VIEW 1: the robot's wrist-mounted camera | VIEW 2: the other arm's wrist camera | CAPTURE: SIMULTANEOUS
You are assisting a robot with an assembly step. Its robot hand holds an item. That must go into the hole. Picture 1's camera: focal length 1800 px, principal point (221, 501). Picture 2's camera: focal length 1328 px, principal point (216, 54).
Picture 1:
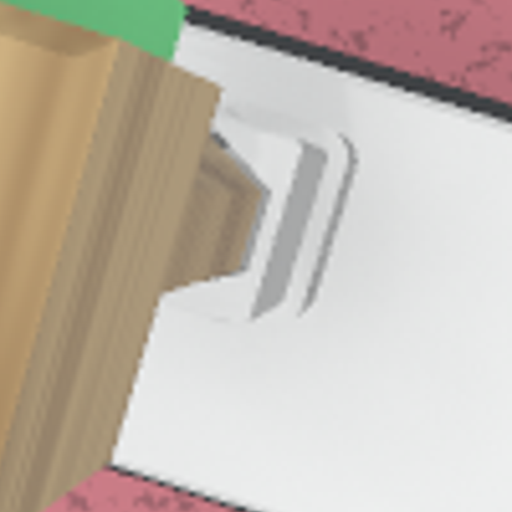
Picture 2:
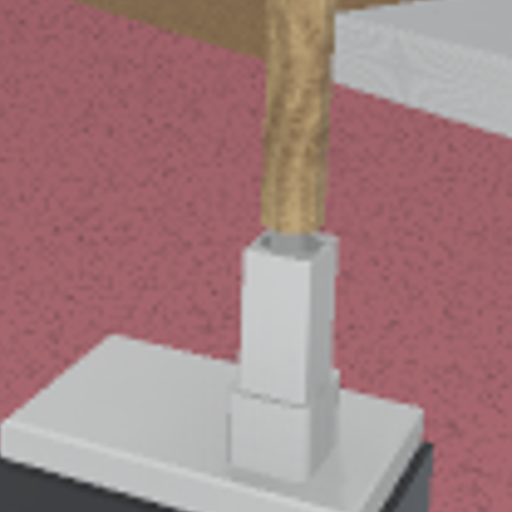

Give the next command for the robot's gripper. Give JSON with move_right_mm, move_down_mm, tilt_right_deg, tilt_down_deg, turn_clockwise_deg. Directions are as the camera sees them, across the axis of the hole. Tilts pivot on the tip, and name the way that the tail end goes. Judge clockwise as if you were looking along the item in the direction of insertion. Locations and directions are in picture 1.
{"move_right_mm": 0.0, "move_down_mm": 0.0, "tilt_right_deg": 0, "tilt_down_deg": 0, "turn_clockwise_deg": 0}
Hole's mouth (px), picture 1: (191, 210)
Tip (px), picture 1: (184, 210)
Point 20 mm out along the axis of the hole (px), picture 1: (151, 212)
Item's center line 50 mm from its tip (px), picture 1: (44, 216)
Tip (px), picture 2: (292, 223)
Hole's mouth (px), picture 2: (291, 242)
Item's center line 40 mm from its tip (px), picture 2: (301, 28)
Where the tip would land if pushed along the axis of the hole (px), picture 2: (291, 242)
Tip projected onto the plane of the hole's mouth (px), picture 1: (191, 210)
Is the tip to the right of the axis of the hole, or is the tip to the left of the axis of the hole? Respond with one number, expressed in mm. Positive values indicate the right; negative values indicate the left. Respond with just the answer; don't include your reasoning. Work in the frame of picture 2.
0.0
